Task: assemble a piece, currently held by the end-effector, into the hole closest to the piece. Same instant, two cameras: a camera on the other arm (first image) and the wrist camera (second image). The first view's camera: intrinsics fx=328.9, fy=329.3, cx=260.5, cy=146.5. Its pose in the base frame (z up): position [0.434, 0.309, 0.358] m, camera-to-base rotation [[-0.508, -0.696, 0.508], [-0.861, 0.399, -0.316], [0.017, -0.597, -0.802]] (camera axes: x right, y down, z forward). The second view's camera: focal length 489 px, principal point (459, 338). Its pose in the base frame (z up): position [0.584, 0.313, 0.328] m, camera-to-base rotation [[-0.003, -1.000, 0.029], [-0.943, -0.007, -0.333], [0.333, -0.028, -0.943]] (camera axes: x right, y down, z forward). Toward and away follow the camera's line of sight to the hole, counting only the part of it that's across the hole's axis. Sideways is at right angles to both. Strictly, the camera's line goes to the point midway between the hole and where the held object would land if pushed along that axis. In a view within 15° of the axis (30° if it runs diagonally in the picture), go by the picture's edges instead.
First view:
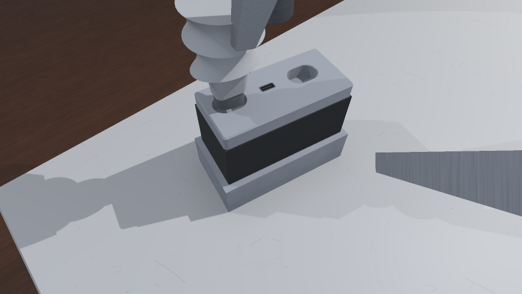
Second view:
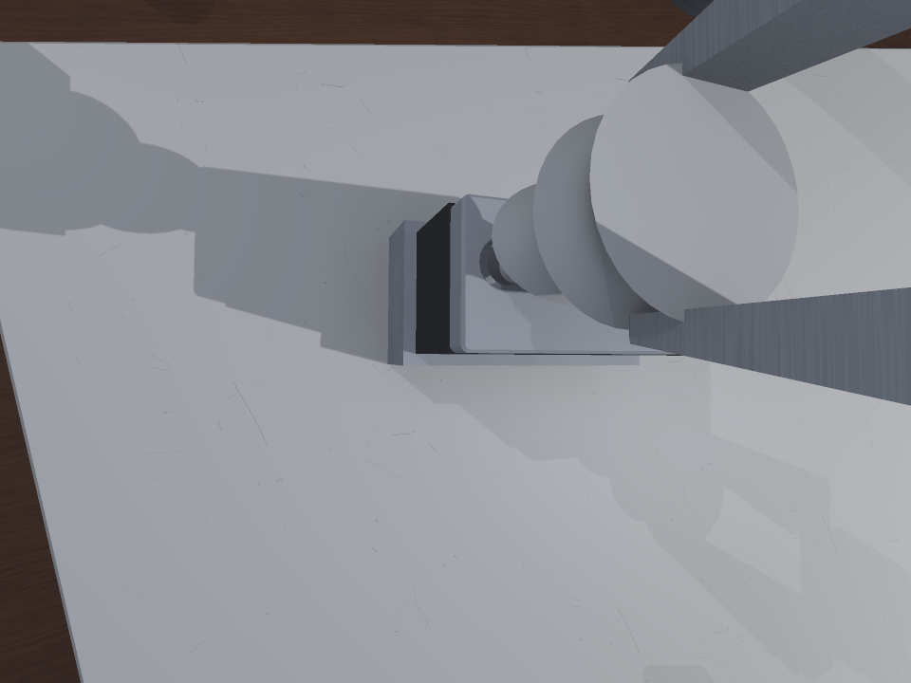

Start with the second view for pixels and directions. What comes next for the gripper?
It's lined up and straight, so push it straight in.
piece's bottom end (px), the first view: (229, 101)
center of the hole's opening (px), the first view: (229, 101)
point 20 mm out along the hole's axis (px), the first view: (228, 84)
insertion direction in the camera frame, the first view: [-0.02, 0.60, 0.80]
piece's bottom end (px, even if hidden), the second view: (516, 265)
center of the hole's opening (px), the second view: (516, 264)
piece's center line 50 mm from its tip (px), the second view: (591, 237)
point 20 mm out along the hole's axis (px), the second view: (540, 255)
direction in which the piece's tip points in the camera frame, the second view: [-0.33, 0.03, 0.94]
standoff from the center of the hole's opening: 1.2 mm
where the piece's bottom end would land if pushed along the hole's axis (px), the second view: (515, 265)
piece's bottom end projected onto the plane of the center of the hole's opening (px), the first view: (229, 102)
